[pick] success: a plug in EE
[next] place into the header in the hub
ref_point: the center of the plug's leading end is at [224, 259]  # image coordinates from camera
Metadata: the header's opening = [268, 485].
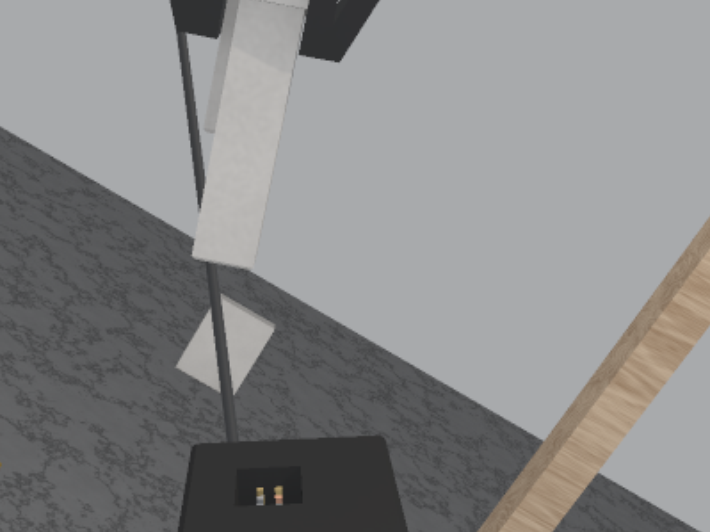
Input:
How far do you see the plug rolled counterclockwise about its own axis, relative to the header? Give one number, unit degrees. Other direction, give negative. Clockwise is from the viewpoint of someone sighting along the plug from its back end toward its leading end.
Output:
-2
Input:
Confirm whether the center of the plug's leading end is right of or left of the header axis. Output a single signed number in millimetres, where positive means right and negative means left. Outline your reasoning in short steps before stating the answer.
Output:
Leading end at [224, 259], header at [268, 485]
Gap along the axis ≈ 23.2 mm
Pushed straight in, it lands at [238, 457]
Its miss has a component of 28.6 px left
Scale that way ≈ 9.09 px/mm
Offset = 28.6 / 9.09 = 3.1 mm
Final answer: -3.1
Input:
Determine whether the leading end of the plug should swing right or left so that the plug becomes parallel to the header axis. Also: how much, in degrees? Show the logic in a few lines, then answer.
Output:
Leading end at [224, 259]
20 mm back along its center line: [260, 71]
If it were straight, that would be at [211, 69]
The difference has a component of 49.4 px right
At about 9.74 px/mm, that's 49.4 / 9.74 = 5.1 mm
Its back end leans asin(5.1 / 20) = 15° that way, so its leading end points left
Final answer: right, 15°
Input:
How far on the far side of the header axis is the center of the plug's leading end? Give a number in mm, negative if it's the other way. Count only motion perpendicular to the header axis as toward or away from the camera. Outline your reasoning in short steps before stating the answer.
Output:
Leading end at [224, 259], header at [268, 485]
Gap along the axis ≈ 23.2 mm
Pushed straight in, it lands at [238, 457]
Its miss has a component of 29.4 px farther from the camera
Scale that way ≈ 3.89 px/mm
Offset = 29.4 / 3.89 = 7.6 mm
Final answer: 7.6
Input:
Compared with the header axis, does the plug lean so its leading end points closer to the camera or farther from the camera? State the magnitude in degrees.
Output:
closer, 6°
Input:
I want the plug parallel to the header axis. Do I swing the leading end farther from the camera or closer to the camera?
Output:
farther
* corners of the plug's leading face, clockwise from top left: [198, 248], [255, 259], [252, 271], [191, 258]
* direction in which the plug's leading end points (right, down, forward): [-0.19, 0.96, 0.20]
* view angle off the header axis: 64°
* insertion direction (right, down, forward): [0.07, 0.95, 0.30]
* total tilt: 16°
